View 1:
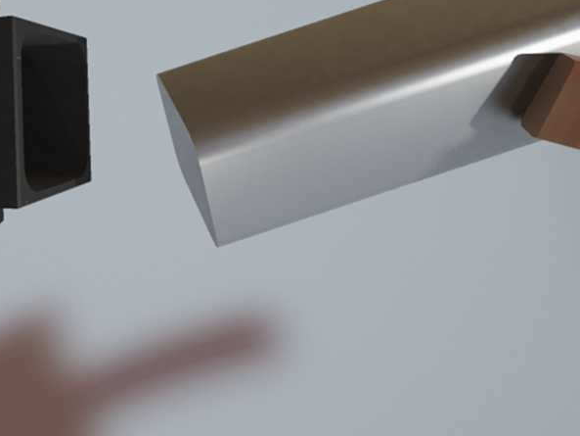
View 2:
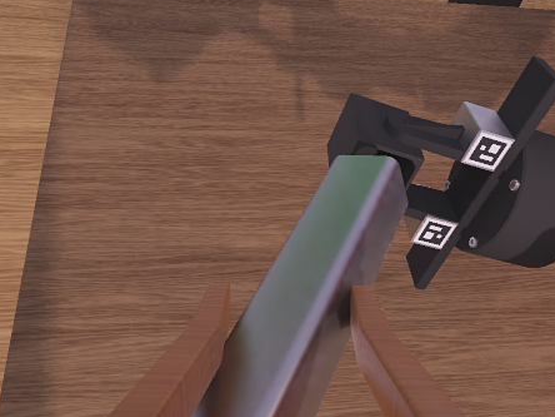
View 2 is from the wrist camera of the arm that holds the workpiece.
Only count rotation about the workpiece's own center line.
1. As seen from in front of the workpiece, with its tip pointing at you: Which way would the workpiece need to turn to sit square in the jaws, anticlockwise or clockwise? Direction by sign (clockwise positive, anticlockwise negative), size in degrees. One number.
-19
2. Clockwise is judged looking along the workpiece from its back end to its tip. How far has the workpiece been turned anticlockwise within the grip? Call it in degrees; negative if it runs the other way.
19
